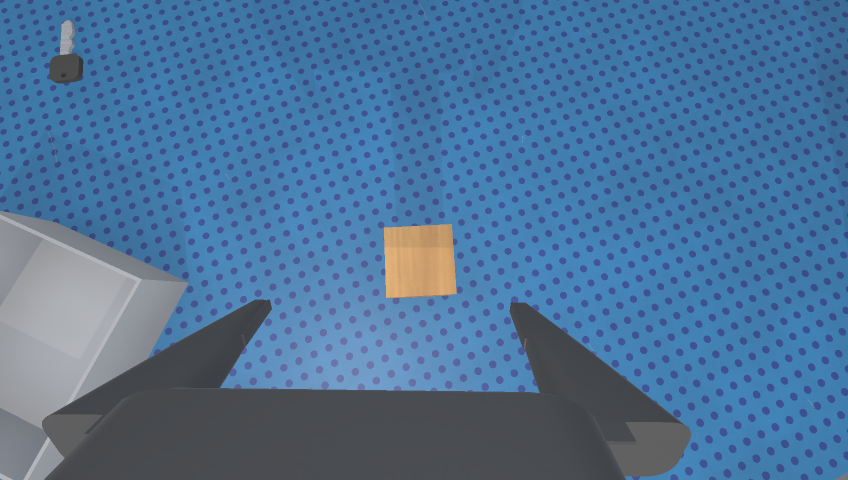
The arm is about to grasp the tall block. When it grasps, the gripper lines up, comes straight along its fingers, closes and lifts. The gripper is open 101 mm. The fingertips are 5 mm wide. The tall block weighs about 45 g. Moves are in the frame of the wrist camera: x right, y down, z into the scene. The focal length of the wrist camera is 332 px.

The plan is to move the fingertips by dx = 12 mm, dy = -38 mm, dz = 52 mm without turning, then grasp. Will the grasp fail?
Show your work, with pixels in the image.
Open fingertips: (332, 221) and (506, 223)
Their height above the table: 38 mm
Way in: clear.
The fingers overlap it by 48 mm from their tips.
Width at the pads: 31 mm
Once gripped, the pads press on it head-on.
Weight: about 45 g
Center of mass: (420, 267)
The pads can hold that.
Answer: No.

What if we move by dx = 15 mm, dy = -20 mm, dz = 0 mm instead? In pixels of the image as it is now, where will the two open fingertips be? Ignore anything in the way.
(305, 256) and (544, 258)

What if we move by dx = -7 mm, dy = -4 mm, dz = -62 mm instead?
(121, 337) and (547, 342)

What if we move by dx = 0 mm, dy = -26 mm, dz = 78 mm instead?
(325, 241) and (479, 242)

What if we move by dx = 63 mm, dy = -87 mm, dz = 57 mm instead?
(420, 139) and (590, 140)

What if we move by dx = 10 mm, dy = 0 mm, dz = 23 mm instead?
(312, 295) and (517, 297)

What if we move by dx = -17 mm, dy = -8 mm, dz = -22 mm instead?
(195, 294) and (478, 297)

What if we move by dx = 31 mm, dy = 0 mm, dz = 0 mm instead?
(344, 304) and (583, 306)

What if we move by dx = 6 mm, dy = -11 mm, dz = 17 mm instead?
(299, 274) and (512, 276)
